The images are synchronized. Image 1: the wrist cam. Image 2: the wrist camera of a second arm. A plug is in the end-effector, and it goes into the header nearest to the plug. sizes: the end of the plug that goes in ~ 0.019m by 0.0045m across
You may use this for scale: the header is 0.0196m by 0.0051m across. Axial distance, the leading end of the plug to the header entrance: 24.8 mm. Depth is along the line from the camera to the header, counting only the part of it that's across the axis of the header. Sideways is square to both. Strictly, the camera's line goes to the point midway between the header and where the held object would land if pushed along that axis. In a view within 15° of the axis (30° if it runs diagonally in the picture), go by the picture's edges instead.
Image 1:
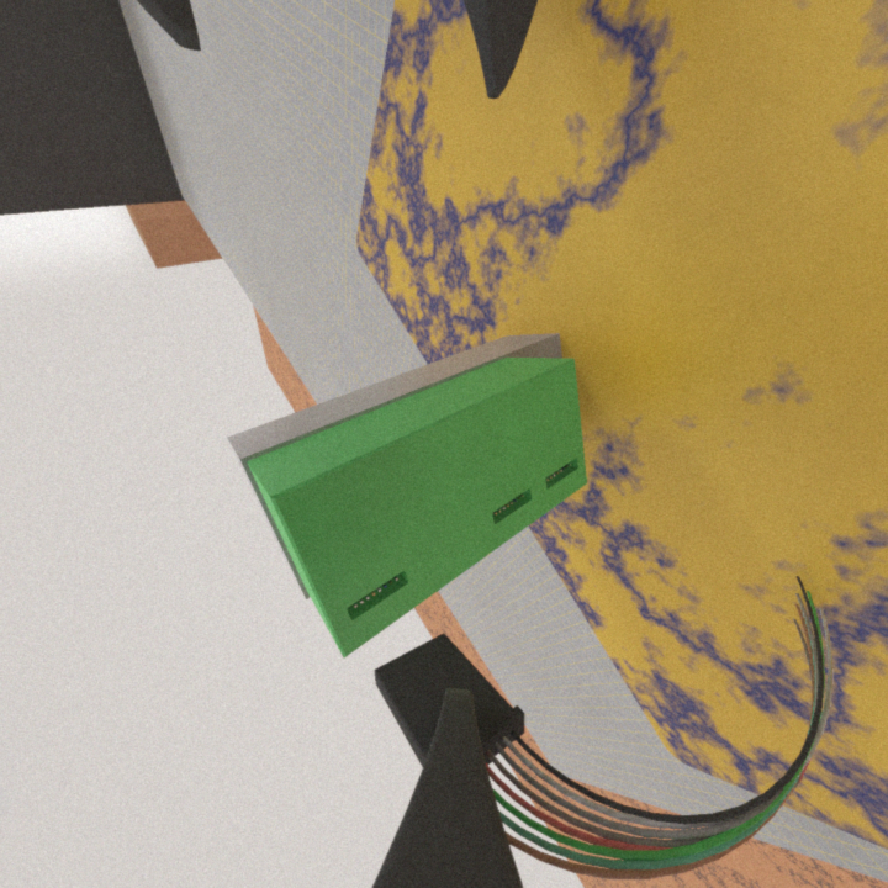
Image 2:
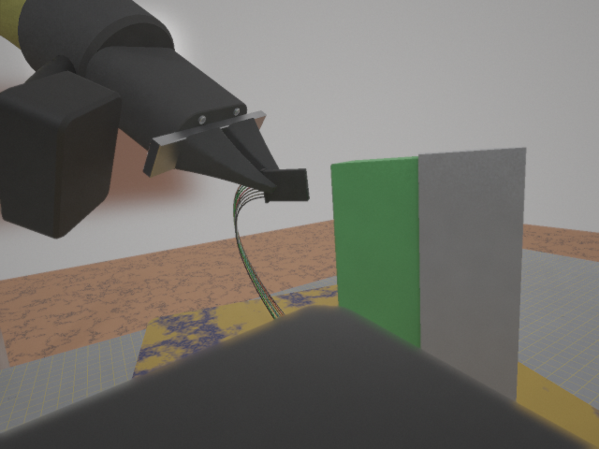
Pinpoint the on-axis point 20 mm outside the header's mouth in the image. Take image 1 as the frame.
(413, 635)
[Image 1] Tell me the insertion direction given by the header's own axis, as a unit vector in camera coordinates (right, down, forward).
[-0.56, -0.18, 0.81]
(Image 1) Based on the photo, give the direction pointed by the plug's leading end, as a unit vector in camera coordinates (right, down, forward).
[-0.54, -0.17, 0.82]
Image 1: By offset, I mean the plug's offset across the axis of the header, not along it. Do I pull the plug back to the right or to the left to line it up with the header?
right
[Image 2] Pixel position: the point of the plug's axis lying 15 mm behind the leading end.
(283, 185)
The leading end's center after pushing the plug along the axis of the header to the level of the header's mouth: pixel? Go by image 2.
(349, 183)
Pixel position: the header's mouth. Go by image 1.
(379, 594)
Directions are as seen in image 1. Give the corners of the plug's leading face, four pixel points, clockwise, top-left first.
(373, 668), (443, 631), (444, 646), (375, 684)
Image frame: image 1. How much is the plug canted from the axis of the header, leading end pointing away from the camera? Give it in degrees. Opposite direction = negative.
1
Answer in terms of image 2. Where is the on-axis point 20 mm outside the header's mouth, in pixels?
(315, 190)
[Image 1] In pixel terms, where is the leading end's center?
(411, 657)
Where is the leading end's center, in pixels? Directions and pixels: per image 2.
(307, 185)
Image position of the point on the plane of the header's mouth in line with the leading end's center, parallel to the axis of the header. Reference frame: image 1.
(369, 602)
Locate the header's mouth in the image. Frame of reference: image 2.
(349, 189)
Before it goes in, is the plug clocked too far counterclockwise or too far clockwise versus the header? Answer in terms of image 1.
clockwise
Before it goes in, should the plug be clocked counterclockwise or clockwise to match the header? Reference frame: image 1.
counterclockwise
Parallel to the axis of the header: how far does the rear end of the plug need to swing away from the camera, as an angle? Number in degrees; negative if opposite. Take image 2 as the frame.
1
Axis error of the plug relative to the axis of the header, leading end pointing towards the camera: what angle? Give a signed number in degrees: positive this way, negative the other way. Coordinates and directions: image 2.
-1
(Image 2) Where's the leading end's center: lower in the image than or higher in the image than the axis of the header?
Higher
